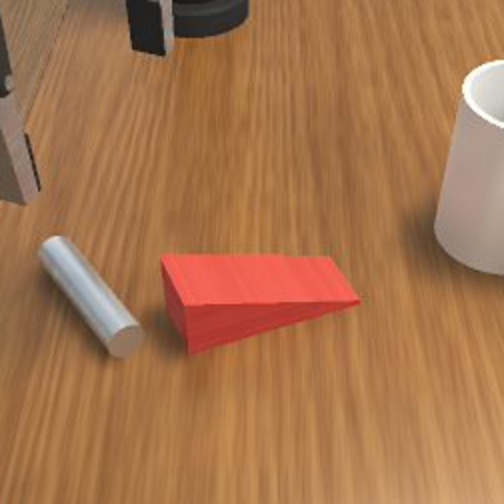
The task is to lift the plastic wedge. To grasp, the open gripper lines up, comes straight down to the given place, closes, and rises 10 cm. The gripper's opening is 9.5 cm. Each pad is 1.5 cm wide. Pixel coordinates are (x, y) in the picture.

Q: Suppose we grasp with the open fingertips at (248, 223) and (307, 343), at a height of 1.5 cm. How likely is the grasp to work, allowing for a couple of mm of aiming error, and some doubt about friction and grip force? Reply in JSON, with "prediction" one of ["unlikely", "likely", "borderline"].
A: {"prediction": "borderline"}
